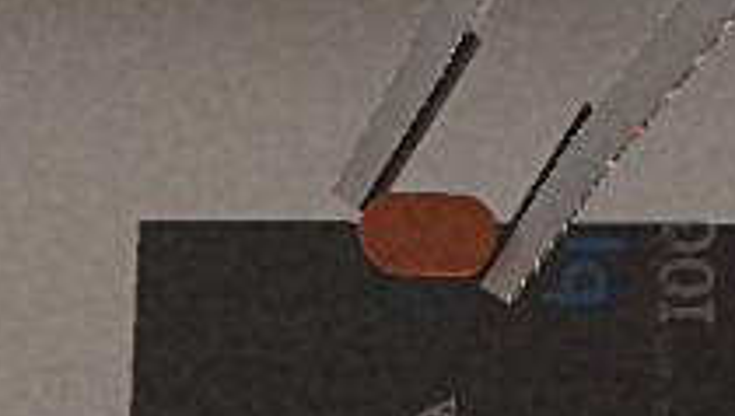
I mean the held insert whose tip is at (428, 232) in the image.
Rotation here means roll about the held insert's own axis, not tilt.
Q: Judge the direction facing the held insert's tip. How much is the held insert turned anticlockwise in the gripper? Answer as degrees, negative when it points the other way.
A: 30

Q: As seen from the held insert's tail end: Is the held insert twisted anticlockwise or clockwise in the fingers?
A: clockwise
